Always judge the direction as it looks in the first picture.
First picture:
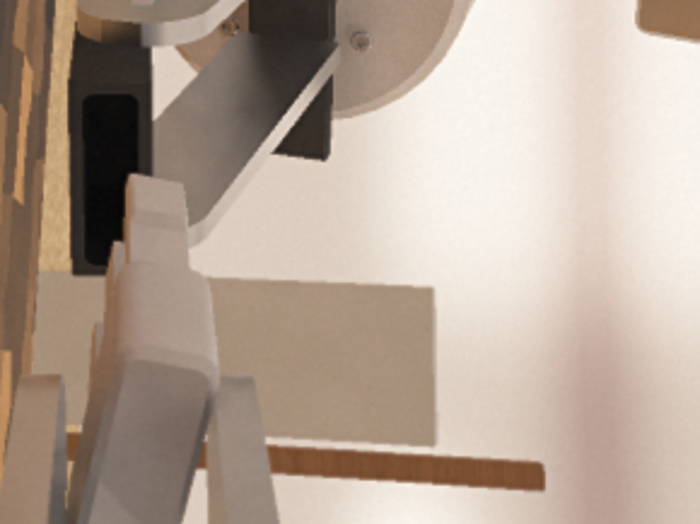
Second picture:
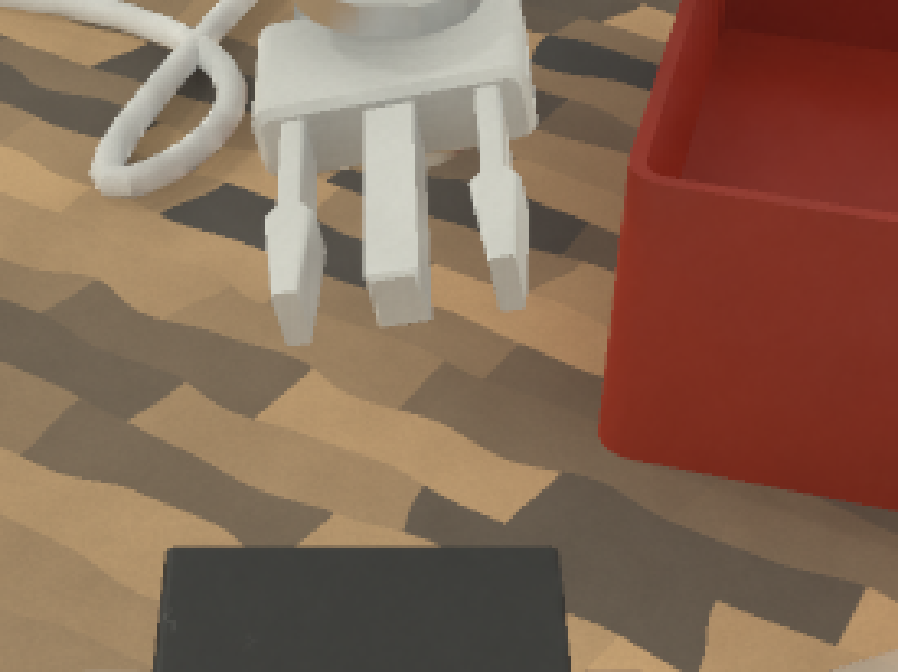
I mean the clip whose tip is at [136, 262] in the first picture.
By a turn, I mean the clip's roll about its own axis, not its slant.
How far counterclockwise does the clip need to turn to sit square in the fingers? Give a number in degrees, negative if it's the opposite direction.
12
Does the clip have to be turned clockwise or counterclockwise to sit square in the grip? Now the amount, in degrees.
counterclockwise, 12°
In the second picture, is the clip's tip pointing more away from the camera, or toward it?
toward
